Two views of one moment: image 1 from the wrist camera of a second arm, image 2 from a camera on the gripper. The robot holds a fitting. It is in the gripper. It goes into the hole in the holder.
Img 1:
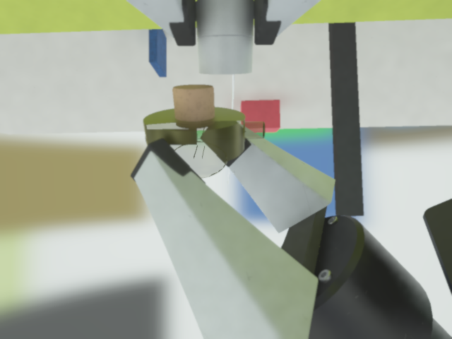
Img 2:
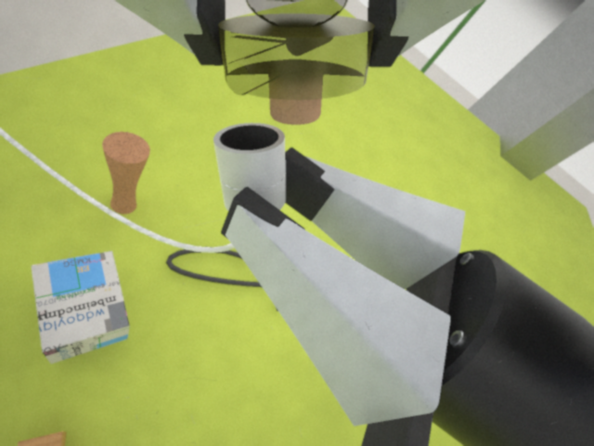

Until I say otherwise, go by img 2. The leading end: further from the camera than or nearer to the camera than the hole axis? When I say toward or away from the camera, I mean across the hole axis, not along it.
further
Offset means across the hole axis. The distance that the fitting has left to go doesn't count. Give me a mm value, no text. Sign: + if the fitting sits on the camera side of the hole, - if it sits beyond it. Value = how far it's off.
-6.1
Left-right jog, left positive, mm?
15.4 mm
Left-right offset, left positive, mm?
-15.4 mm
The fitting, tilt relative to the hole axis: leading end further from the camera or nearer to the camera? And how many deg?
0.0°
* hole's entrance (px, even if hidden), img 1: (225, 72)
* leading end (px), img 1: (193, 86)
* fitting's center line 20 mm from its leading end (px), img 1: (196, 134)
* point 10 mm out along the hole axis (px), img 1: (225, 96)
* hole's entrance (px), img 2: (249, 136)
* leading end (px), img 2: (295, 115)
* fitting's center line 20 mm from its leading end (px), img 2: (296, 47)
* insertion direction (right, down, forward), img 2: [-0.01, 0.76, 0.65]
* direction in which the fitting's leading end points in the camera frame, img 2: [-0.01, 0.76, 0.65]
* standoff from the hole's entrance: 4.5 mm
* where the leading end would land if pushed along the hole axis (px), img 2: (295, 128)
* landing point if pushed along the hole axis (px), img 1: (192, 74)
